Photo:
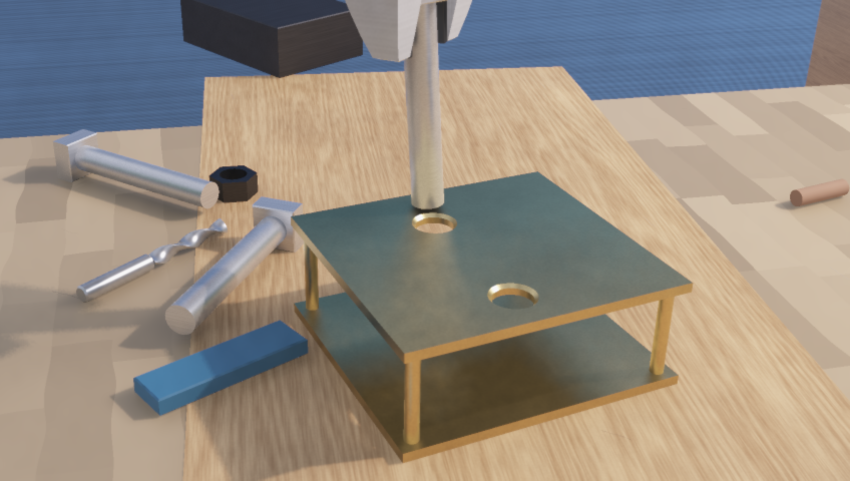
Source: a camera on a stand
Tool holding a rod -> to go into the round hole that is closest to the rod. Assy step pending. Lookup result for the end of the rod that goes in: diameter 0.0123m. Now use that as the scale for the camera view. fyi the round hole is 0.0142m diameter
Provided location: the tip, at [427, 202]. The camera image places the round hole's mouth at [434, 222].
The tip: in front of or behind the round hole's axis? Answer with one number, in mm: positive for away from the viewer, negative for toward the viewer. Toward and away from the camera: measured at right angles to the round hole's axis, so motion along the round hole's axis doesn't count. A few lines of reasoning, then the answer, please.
Tip at [427, 202], round hole at [434, 222]
Gap along the axis ≈ 1.7 mm
Pushed straight in, it lands at [427, 206]
Its miss has a component of 16.7 px away from the viewer
Scale that way ≈ 1.18 px/mm
Offset = 16.7 / 1.18 = 14.2 mm
Answer: 14.2
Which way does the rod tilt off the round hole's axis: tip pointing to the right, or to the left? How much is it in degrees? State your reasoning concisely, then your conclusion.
Tip at [427, 202]
50 mm back along its center line: [421, 74]
If it were straight, that would be at [431, 74]
The difference has a component of 9.4 px to the left
At about 2.81 px/mm, that's 9.4 / 2.81 = 3.3 mm
Its top leans asin(3.3 / 50) = 4° that way, so its tip points to the right
Answer: right, 4°
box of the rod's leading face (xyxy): [411, 195, 444, 209]
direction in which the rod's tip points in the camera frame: [0.04, 0.89, 0.46]
